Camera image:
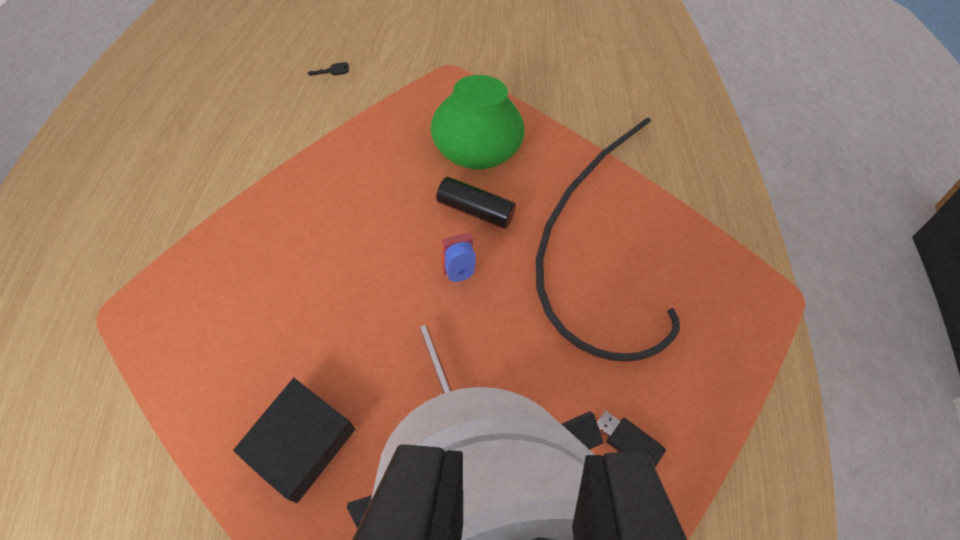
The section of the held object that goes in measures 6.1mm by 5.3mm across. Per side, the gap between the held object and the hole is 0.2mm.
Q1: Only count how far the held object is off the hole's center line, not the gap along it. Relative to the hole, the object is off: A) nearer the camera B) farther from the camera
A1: A
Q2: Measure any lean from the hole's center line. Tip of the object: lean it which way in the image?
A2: Right
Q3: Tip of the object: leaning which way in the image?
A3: Left
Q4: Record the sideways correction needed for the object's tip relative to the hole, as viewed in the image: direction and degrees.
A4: Right, 3°
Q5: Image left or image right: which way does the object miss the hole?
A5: Image left
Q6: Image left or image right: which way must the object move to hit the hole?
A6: Image right
